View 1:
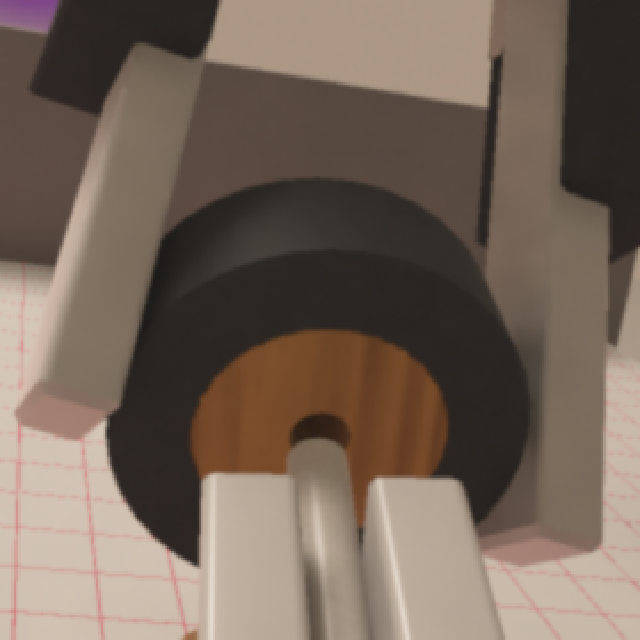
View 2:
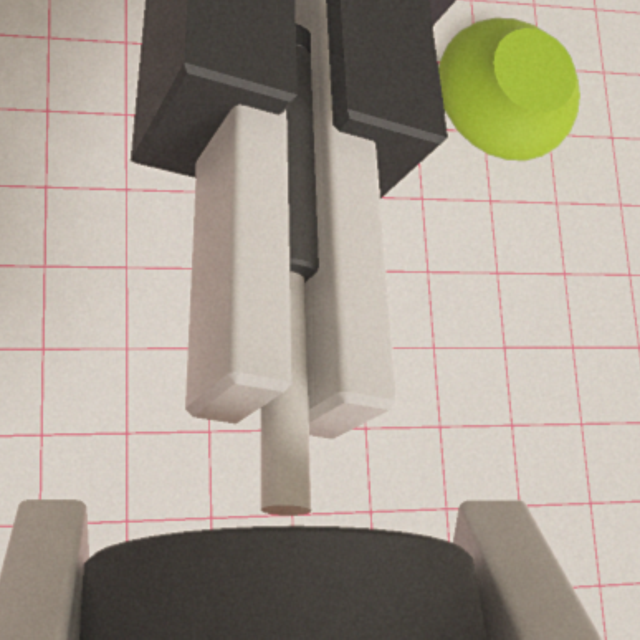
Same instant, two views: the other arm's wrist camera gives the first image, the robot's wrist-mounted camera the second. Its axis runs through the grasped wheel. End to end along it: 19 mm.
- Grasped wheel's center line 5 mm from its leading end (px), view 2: (276, 601)

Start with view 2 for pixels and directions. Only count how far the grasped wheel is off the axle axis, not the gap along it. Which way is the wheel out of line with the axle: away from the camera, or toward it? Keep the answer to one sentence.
It is out of line away from the camera.

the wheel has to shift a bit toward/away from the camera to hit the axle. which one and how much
toward, 1.2 mm
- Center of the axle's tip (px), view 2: (285, 510)

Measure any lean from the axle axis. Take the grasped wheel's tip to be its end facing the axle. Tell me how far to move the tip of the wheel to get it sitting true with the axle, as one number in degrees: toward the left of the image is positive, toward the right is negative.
-2.6°

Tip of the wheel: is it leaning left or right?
Left.
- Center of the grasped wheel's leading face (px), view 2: (274, 562)
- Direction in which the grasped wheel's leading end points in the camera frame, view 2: [0.00, -0.87, 0.50]
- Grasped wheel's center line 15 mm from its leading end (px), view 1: (307, 364)
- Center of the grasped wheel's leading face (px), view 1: (319, 437)
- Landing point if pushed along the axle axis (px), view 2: (274, 512)
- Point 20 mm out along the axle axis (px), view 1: (306, 364)
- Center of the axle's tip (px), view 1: (316, 463)
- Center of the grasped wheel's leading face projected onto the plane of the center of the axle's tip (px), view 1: (324, 475)

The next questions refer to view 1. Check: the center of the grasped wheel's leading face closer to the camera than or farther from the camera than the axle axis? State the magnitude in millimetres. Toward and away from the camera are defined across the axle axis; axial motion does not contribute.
Farther, 2.0 mm

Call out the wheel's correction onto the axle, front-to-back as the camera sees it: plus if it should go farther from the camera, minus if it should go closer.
-2.0 mm

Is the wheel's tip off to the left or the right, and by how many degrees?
The right, 2.0°

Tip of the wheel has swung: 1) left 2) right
2
